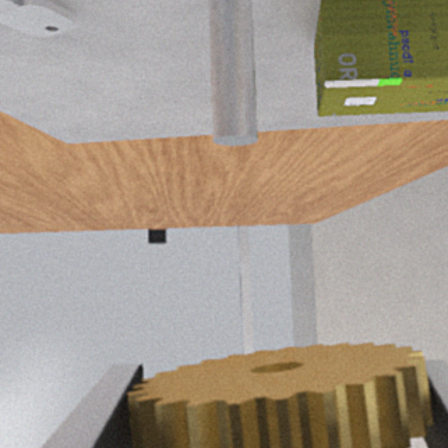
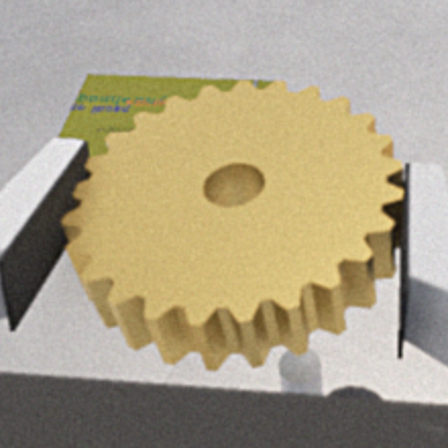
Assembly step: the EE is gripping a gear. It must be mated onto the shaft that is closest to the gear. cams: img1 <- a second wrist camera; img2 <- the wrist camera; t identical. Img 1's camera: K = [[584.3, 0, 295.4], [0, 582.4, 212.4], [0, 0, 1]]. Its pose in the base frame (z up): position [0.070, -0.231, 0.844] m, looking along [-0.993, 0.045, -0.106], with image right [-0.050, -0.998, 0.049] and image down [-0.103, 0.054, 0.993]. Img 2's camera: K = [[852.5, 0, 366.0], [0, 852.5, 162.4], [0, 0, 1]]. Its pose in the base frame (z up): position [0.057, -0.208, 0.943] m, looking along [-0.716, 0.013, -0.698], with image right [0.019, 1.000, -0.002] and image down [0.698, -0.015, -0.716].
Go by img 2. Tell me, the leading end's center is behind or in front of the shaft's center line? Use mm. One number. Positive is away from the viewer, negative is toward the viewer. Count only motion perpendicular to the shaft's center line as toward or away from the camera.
-0.9
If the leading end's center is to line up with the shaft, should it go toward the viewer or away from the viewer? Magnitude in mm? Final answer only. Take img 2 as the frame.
0.9 mm away
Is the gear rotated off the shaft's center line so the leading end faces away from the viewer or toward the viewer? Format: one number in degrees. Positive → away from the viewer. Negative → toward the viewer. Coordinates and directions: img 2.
-1.5
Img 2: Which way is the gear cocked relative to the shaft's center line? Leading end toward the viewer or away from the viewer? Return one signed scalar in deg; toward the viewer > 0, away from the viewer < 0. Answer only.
1.5
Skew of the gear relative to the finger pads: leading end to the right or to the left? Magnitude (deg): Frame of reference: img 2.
6.0 degrees right
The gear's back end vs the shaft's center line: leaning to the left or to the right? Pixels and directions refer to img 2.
left
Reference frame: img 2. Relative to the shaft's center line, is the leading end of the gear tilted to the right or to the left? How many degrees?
3.5 degrees right
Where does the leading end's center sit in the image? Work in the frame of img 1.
[277, 367]
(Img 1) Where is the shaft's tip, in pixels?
[235, 140]
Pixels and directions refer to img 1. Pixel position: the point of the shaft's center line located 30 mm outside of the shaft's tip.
[243, 334]
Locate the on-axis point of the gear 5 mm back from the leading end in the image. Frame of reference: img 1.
[281, 401]
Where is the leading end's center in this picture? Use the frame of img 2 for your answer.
[245, 232]
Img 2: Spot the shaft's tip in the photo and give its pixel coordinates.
[299, 364]
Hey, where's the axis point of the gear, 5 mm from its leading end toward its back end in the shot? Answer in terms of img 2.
[239, 206]
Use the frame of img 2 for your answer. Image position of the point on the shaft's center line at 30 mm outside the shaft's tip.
[287, 245]
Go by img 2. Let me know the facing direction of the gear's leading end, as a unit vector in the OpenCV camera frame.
[0.07, 0.72, 0.69]
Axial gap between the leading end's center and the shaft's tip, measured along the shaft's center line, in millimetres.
34.9 mm
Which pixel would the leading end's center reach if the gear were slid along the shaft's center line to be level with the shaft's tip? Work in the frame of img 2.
[267, 374]
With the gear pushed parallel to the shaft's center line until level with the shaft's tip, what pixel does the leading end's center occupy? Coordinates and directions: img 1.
[267, 136]
